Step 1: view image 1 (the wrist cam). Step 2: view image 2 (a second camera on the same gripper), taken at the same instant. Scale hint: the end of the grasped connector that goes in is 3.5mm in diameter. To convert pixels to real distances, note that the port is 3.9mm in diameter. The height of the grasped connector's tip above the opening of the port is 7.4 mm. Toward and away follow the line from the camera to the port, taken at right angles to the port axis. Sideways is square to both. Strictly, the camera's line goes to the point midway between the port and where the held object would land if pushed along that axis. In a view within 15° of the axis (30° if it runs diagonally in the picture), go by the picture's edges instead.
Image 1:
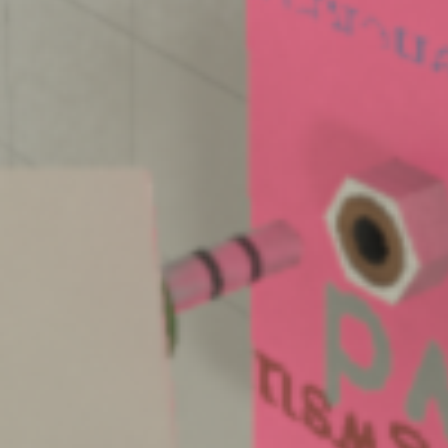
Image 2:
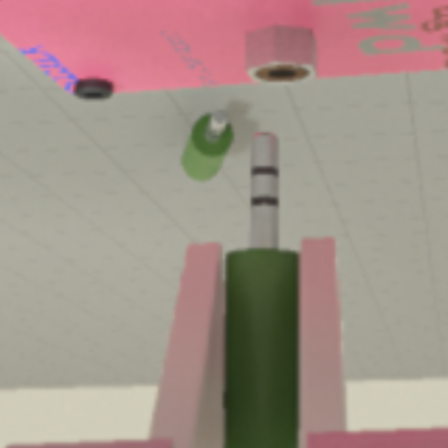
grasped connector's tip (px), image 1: (291, 241)
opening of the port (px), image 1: (370, 240)
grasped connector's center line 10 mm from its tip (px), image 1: (180, 284)
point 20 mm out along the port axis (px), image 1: (154, 332)
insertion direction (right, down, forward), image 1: [0.83, -0.24, 0.51]
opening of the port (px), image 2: (282, 73)
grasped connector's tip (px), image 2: (264, 134)
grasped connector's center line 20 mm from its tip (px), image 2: (264, 310)
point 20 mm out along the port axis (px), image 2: (286, 240)
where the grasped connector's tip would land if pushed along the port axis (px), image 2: (263, 75)
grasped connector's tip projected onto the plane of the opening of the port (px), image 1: (368, 209)
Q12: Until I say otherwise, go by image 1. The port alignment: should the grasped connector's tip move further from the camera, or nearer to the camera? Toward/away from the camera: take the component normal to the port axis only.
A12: further
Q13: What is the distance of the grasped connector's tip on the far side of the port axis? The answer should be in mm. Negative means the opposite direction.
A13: -1.2
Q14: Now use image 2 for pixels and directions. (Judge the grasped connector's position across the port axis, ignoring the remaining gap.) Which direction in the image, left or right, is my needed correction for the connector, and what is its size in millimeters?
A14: Right, 2.4 mm
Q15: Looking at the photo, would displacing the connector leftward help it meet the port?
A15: No
